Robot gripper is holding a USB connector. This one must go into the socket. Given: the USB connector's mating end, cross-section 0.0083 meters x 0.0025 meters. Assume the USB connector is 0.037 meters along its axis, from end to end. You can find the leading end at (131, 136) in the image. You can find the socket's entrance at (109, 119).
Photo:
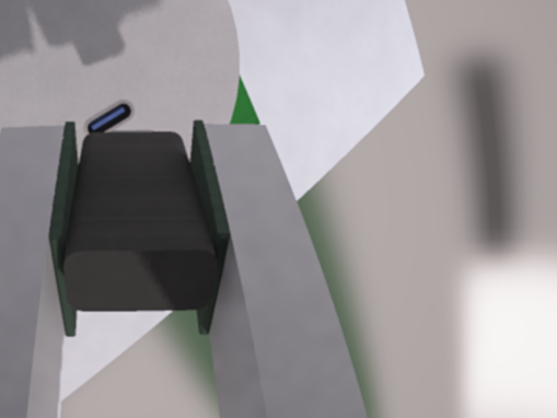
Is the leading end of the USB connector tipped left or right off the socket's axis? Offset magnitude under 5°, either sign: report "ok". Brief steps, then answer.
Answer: Leading end at (131, 136)
30 mm back along its center line: (137, 240)
If it were straight, that would be at (206, 206)
The difference has a component of 64.2 px left
At about 8.93 px/mm, that's 64.2 / 8.93 = 7.2 mm
Its back end leans asin(7.2 / 30) = 14° that way, so its leading end points right
Answer: right

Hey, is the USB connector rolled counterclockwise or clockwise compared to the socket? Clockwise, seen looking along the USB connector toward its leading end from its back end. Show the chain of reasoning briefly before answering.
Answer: Across its leading end, its midline runs from (106, 137) to (157, 136)
Matched to the socket, that would run from (109, 147) to (154, 125)
So it's rolled about 27° clockwise
Answer: clockwise

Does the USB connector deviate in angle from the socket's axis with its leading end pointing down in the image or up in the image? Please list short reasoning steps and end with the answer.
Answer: Leading end at (131, 136)
30 mm back along its center line: (137, 240)
If it were straight, that would be at (206, 206)
The difference has a component of 31.3 px down in the image
At about 8.61 px/mm, that's 31.3 / 8.61 = 3.6 mm
Its back end leans asin(3.6 / 30) = 7° that way, so its leading end points up in the image
Answer: up

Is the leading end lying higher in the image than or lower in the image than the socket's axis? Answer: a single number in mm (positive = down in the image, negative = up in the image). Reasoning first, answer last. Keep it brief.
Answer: Leading end at (131, 136), socket at (109, 119)
Gap along the axis ≈ 11.0 mm
Pushed straight in, it lands at (115, 121)
Its miss has a component of 2.6 px down in the image
Scale that way ≈ 5.41 px/mm
Offset = 2.6 / 5.41 = 0.5 mm
Answer: +0.5
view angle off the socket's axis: 18°
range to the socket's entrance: 9.0 cm
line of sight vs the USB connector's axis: 21°
